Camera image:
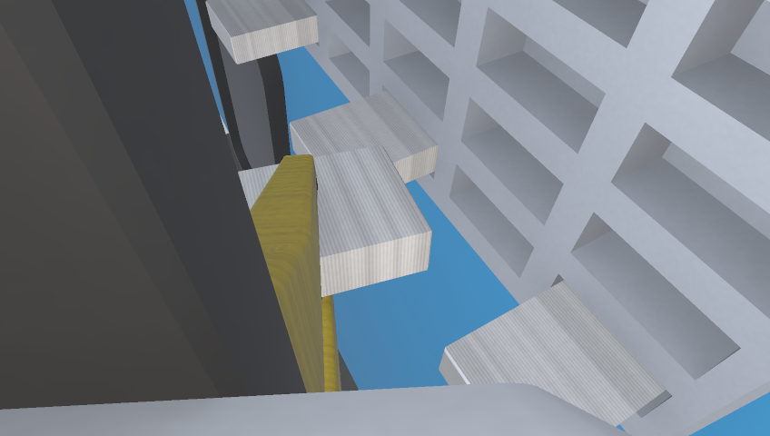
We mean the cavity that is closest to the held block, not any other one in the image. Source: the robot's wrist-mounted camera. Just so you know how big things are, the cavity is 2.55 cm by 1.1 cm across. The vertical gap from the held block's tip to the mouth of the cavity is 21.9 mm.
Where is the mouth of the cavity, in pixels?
(505, 159)
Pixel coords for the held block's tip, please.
(404, 203)
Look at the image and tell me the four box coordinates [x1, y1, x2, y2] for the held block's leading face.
[382, 144, 433, 269]
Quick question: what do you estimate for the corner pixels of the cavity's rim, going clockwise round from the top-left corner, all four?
(469, 96), (563, 183), (544, 226), (460, 140)
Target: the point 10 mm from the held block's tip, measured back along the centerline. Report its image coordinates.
(347, 215)
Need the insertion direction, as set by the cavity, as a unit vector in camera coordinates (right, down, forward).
[0.86, -0.37, 0.34]
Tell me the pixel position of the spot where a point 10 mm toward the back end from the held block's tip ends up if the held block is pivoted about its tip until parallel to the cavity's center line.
(352, 225)
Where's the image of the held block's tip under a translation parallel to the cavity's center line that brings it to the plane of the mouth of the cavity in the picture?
(505, 159)
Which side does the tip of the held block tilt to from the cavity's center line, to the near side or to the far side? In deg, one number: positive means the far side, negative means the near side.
-6
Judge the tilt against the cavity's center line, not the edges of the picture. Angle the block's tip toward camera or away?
away
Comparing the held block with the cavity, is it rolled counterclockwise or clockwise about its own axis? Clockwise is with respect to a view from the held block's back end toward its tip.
Counterclockwise
